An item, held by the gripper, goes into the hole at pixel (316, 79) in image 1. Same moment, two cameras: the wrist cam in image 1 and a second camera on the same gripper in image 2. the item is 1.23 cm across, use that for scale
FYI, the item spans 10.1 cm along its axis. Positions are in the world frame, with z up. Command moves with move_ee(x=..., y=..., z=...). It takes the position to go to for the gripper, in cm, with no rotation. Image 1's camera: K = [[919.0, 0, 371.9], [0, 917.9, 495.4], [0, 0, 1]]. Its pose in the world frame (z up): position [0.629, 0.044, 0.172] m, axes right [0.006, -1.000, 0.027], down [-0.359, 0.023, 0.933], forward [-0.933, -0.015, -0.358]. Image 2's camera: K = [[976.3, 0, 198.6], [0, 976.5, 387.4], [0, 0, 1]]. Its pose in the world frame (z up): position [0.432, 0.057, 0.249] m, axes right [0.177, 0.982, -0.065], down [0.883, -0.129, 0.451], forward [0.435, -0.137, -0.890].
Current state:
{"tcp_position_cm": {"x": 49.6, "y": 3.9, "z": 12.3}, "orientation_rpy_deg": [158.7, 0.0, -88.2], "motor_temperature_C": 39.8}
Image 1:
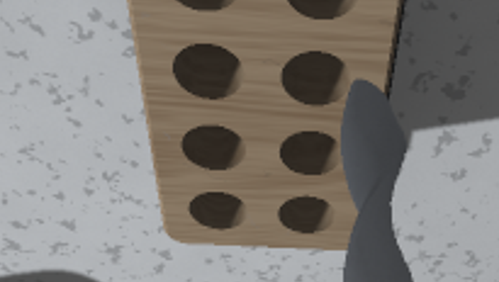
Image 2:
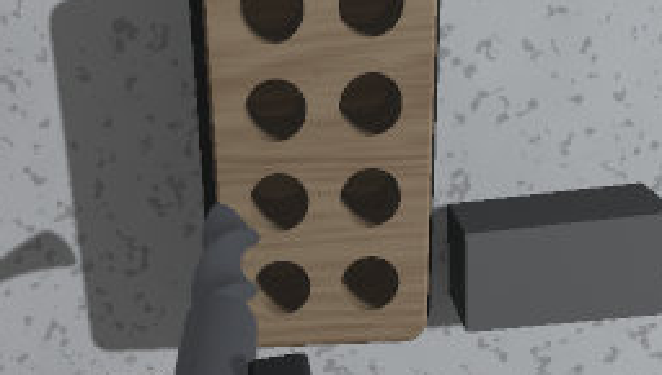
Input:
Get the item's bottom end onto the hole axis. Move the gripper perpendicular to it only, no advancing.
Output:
move_ee(x=49.5, y=5.0, z=12.3)

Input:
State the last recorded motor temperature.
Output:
39.8 C
